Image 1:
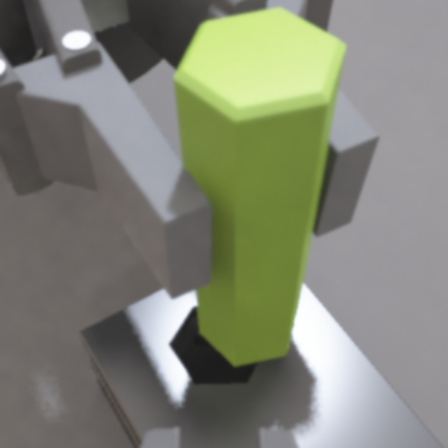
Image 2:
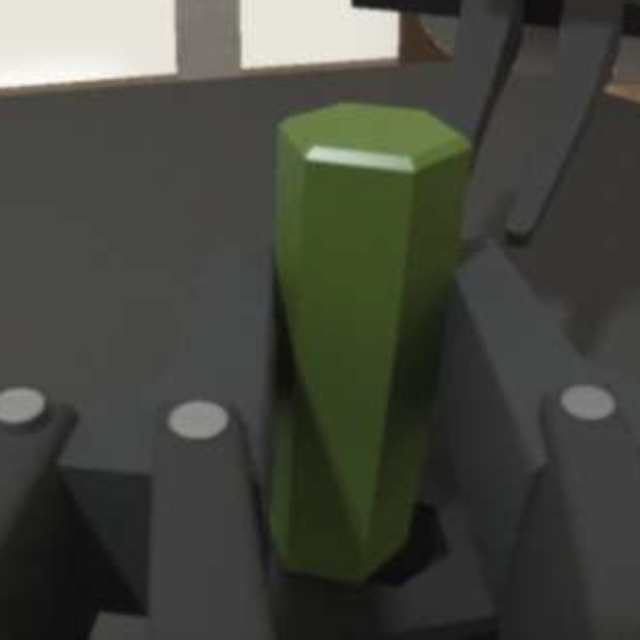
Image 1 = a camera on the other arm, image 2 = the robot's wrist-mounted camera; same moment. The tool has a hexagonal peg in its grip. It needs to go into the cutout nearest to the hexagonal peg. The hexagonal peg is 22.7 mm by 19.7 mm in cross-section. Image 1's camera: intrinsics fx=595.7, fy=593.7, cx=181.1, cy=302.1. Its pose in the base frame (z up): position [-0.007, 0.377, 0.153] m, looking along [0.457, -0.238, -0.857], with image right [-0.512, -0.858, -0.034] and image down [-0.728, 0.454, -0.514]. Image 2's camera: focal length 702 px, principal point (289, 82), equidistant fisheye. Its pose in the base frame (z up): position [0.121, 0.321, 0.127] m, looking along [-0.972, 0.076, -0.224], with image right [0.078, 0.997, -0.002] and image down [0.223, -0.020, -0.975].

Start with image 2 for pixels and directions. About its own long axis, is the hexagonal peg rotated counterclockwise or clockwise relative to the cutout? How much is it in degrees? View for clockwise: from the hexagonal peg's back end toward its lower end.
10° counterclockwise
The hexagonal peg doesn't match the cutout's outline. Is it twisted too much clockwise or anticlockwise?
anticlockwise
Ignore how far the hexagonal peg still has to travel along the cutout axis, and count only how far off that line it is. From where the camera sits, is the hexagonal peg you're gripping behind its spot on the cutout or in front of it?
In front
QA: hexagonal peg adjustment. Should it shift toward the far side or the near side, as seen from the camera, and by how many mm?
Far side, 2 mm
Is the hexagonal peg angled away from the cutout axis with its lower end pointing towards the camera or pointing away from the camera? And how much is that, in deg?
1° away
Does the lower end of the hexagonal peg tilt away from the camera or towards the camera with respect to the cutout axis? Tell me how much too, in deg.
1° away
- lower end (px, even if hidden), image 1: (248, 324)
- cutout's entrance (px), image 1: (218, 343)
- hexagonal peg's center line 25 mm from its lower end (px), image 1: (251, 261)
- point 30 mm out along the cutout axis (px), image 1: (222, 268)
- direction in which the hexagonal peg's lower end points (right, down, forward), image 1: [0.08, 0.52, 0.85]
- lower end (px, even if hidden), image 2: (335, 535)
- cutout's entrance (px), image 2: (383, 536)
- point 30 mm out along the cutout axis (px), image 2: (398, 402)
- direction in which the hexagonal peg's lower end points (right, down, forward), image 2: [-0.03, 0.97, 0.25]
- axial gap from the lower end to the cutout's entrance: 1 mm
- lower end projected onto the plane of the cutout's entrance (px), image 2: (335, 540)
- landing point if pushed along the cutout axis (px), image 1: (248, 327)
